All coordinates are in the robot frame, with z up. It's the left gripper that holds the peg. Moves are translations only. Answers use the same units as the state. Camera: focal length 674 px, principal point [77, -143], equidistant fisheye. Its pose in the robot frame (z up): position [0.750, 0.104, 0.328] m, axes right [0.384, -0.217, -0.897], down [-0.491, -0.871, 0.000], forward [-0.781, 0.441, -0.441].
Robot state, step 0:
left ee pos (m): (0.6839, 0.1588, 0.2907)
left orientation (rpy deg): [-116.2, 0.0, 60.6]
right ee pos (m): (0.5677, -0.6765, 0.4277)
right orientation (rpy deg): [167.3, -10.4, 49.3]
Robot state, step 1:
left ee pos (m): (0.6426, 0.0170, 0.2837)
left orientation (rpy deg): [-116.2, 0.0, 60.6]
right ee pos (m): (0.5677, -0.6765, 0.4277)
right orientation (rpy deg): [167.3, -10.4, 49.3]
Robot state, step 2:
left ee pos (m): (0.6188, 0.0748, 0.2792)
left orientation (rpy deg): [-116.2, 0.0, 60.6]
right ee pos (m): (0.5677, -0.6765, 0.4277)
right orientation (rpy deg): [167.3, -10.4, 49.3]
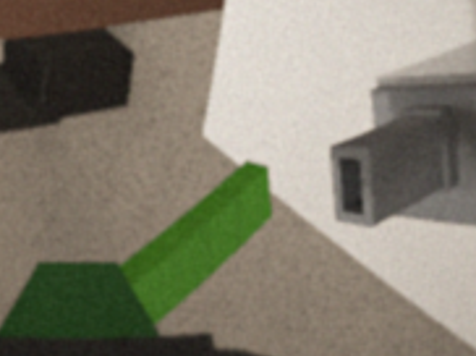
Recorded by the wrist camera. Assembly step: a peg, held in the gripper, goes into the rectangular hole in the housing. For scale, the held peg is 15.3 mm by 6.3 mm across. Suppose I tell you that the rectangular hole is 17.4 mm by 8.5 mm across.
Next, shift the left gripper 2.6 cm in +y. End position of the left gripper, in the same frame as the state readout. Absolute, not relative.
(0.6188, 0.1008, 0.2792)

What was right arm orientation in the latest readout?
[167.3, -10.4, 49.3]

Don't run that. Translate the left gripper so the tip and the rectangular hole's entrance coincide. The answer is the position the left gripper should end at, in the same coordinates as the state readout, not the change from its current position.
(0.6055, 0.0638, 0.2370)
